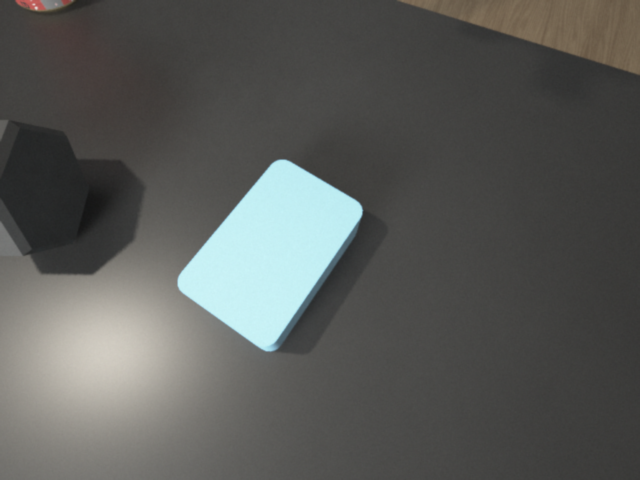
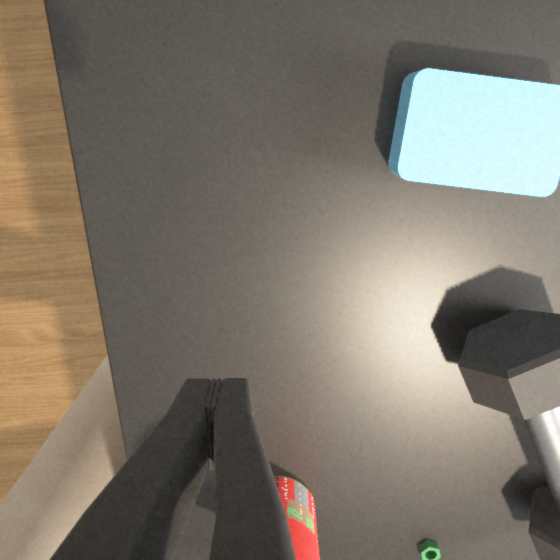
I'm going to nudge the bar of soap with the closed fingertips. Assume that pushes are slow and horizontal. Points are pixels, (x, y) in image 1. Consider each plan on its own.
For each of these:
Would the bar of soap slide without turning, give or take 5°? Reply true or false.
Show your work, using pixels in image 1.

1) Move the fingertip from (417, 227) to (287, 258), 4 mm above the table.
Center of mass: (276, 252)
Looking along the push, its line passes 1 mm left of the center of mass.
The fingertip meets that side 48° from head-on, so it slides along it, and the force ends up right of the center of mass.
That turns it counterclockwise.
Answer: false

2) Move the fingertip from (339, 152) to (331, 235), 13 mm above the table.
Center of mass: (276, 252)
Looking along the push, its line passes 28 mm left of the center of mass.
Pushing on the left turns it clockwise.
Answer: false
